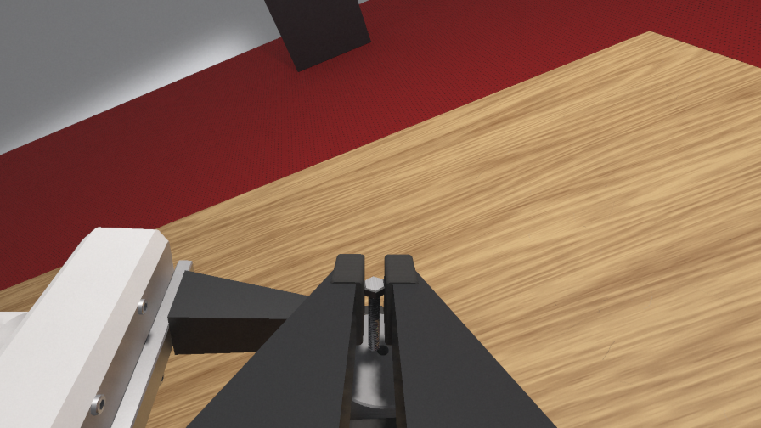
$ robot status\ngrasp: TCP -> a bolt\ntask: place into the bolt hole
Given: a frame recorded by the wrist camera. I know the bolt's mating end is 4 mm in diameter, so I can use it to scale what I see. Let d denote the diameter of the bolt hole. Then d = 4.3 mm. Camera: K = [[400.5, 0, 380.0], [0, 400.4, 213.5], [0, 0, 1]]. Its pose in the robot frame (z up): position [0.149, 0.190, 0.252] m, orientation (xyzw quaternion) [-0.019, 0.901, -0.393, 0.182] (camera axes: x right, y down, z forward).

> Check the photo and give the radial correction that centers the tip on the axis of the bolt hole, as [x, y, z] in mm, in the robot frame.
[-3.1, 0.3, -1.1]
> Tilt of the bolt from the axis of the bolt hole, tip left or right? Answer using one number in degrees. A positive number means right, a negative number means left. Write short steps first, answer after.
Tip at (373, 347)
30 mm back along its center line: (374, 284)
If it were straight, that would be at (380, 285)
The difference has a component of 6.5 px left
At about 3.26 px/mm, that's 6.5 / 3.26 = 2.0 mm
Its rear end leans asin(2.0 / 30) = 4° that way, so its tip points right
Answer: 4
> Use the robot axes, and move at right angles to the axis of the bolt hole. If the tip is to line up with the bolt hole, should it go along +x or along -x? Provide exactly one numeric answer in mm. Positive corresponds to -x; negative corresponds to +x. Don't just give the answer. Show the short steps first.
Move right ≈ 3.2 mm, along [-0.92, -0.06, -0.38]
Move farther from the camera ≈ -0.5 mm, along [0.13, -0.98, -0.15]
x: 3.2 × -0.92 + -0.5 × 0.13 = -3.0 mm
Answer: 3.0
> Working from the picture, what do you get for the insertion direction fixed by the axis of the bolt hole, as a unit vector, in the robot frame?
[0.36, 0.19, -0.91]
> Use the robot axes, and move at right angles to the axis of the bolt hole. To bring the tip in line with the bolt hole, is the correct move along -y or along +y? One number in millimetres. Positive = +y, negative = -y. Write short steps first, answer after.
Move right ≈ 3.2 mm, along [-0.92, -0.06, -0.38]
Move farther from the camera ≈ -0.5 mm, along [0.13, -0.98, -0.15]
y: 3.2 × -0.06 + -0.5 × -0.98 = 0.3 mm
Answer: 0.3
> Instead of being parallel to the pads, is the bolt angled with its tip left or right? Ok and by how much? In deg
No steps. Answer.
0 deg
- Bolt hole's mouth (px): (382, 350)
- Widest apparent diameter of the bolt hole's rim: 12 px
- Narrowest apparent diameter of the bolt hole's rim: 10 px
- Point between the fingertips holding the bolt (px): (374, 282)
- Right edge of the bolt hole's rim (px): (388, 351)
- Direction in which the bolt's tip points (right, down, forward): [-0.02, 0.83, 0.56]
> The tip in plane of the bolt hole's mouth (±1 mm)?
Yes
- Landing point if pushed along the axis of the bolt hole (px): (373, 347)
